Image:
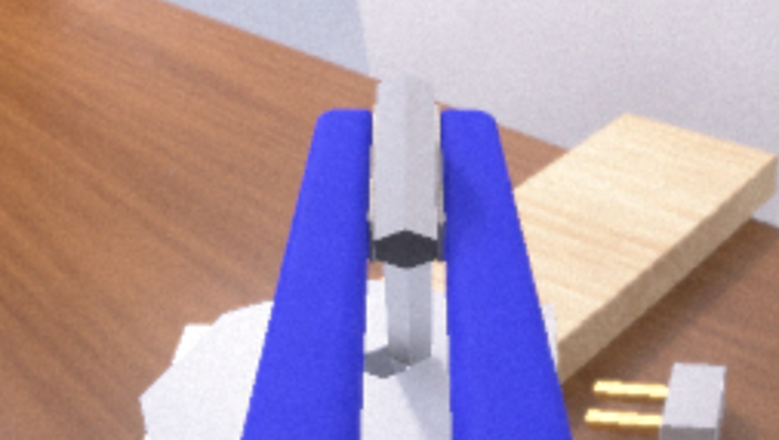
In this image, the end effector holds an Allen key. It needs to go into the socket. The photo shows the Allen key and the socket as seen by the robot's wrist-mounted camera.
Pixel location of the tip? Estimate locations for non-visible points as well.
[409, 346]

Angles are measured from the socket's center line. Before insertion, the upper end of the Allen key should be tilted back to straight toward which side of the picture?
Left

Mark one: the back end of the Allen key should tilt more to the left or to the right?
left

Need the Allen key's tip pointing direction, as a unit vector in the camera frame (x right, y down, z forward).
[0.01, 0.68, 0.73]

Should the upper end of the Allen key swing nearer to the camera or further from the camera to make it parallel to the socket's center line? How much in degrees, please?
further, 23 degrees

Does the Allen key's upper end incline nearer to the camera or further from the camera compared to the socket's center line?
nearer

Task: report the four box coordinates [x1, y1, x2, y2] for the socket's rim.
[361, 345, 409, 377]

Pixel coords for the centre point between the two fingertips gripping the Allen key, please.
[406, 124]

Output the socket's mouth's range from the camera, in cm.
14.5 cm

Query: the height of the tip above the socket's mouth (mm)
1.2 mm

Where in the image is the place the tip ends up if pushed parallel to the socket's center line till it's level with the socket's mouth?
[411, 353]

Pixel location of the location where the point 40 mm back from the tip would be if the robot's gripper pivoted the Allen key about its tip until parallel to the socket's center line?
[359, 52]

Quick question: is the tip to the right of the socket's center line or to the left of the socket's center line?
right

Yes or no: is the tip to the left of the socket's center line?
no

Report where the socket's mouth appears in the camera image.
[385, 361]
